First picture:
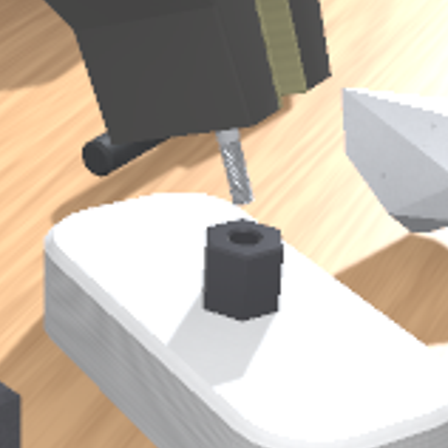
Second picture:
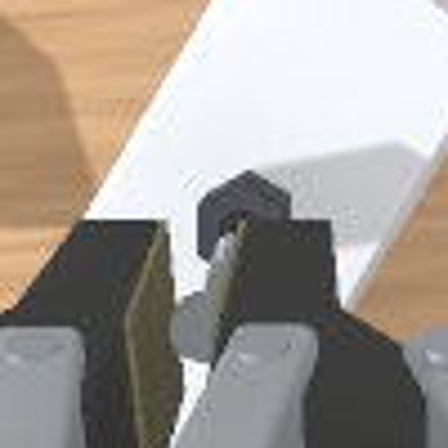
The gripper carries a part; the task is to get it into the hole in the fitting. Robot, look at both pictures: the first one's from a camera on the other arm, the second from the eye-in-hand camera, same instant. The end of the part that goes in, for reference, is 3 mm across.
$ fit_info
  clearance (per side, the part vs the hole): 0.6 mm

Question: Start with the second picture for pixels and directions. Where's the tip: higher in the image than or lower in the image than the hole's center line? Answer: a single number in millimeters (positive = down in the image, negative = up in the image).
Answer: 0.9

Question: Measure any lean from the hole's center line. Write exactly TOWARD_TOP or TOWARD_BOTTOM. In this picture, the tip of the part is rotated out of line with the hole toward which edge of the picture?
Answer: TOWARD_TOP

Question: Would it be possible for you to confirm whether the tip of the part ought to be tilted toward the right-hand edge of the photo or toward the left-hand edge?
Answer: It ought to be tilted toward the left-hand edge.
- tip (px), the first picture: [243, 202]
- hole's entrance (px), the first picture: [244, 236]
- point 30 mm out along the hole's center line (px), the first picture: [261, 17]
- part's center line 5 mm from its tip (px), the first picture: [235, 166]
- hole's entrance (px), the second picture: [241, 231]
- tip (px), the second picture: [230, 246]
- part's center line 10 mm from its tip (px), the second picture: [216, 296]
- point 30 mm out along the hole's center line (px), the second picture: [213, 287]
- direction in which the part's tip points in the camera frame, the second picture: [-0.04, -0.44, 0.89]
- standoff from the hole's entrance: 4.3 mm
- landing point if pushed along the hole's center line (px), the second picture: [234, 239]
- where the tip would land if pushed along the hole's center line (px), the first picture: [241, 232]

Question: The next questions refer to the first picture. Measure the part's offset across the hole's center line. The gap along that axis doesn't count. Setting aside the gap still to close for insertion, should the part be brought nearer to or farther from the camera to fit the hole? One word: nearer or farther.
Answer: nearer

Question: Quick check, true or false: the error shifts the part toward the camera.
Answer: False
